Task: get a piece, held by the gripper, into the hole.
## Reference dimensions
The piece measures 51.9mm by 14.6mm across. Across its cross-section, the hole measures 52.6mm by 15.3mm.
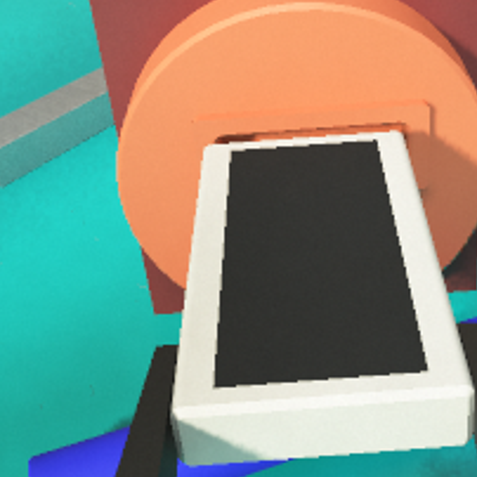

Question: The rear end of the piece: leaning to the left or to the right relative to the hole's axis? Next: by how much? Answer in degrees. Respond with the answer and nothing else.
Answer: 0°
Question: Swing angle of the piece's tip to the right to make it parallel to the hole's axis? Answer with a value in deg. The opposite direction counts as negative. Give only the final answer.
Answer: 0
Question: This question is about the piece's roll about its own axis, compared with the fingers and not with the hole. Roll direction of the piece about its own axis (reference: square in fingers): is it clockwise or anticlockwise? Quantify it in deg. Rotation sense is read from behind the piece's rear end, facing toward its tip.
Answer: 0°
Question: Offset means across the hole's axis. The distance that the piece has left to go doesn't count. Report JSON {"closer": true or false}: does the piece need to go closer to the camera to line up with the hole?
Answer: {"closer": false}
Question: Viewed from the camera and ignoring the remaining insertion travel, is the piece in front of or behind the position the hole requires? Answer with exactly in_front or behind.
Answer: in_front
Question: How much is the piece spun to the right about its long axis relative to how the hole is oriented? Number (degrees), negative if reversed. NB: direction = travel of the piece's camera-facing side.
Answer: 0
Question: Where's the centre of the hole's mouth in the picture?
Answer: (313, 156)
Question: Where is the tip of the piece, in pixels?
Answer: (304, 159)
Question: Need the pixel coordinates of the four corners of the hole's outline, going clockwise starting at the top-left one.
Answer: (216, 139), (408, 125), (407, 172), (222, 186)
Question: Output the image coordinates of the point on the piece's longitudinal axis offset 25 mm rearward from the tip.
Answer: (308, 213)
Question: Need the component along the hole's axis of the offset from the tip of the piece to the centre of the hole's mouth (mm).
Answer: 10.9 mm
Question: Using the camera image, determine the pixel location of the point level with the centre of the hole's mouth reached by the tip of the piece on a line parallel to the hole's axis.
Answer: (303, 139)
